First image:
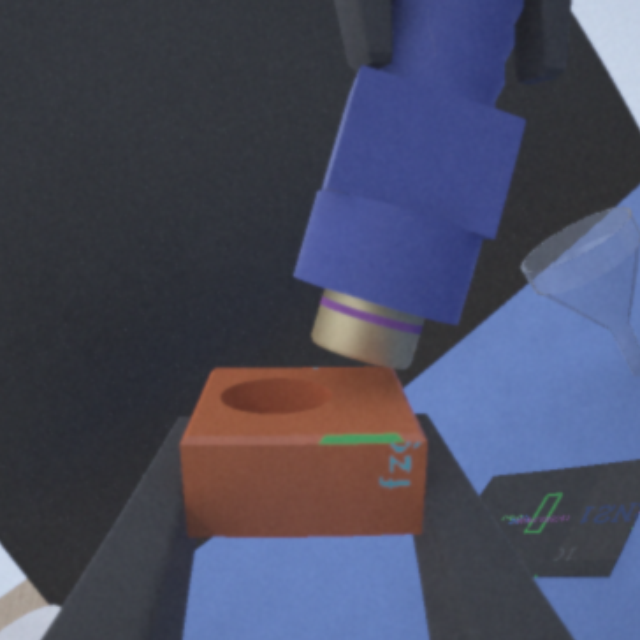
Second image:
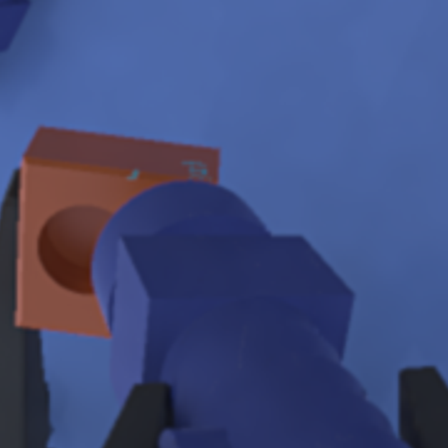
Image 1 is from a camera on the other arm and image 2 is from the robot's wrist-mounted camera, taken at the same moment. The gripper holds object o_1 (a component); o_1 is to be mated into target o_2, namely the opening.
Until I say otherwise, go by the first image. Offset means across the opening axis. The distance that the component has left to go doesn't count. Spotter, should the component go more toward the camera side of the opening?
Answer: Yes

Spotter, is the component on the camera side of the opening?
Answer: No

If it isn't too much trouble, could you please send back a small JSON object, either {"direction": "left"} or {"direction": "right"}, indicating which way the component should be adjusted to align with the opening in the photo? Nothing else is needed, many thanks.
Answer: {"direction": "left"}

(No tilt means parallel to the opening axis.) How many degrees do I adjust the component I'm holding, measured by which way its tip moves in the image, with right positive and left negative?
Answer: 17°

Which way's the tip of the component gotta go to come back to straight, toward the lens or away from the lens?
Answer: Away

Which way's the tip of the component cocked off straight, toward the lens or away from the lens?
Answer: Toward
